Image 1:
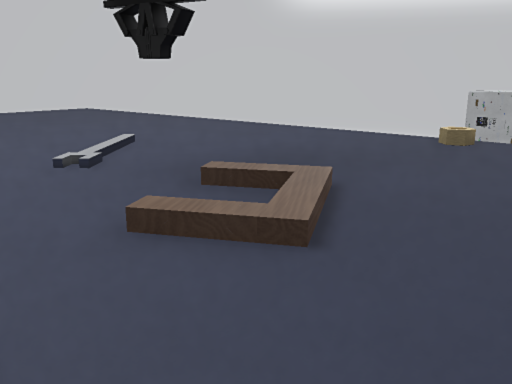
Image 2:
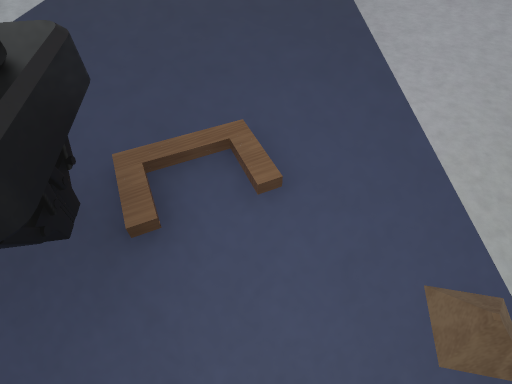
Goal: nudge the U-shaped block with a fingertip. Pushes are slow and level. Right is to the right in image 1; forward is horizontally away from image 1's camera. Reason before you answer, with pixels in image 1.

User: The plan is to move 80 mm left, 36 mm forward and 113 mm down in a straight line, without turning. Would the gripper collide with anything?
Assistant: Path of the gripper's tip: (155, 58) to (88, 174)
Height above the table: 103 mm to -10 mm
After 119 mm, a finger hits the wrench at (90, 157).
Answer: Yes.
